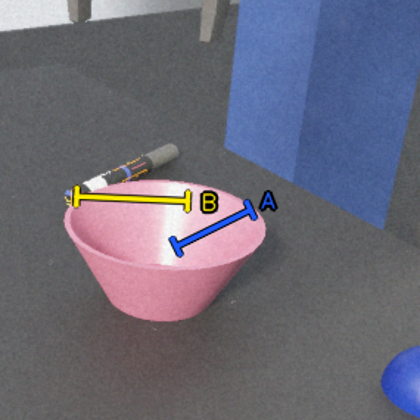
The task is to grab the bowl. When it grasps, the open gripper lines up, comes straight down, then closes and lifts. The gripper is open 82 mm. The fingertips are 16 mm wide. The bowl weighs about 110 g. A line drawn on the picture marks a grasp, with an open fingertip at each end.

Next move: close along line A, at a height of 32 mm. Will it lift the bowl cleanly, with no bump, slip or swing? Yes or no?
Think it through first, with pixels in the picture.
Open fingertips: [176, 246] and [250, 209]
Way in: clear.
The fingers overlap it by 23 mm from their tips.
Width at the pads: 16 mm
Once gripped, the pads press on it about 15° from head-on.
Weight: about 110 g
Center of mass: [160, 260], 55 mm horizontally from the middle of where it's gripped
That's more twist than the pads can resist.
Answer: No
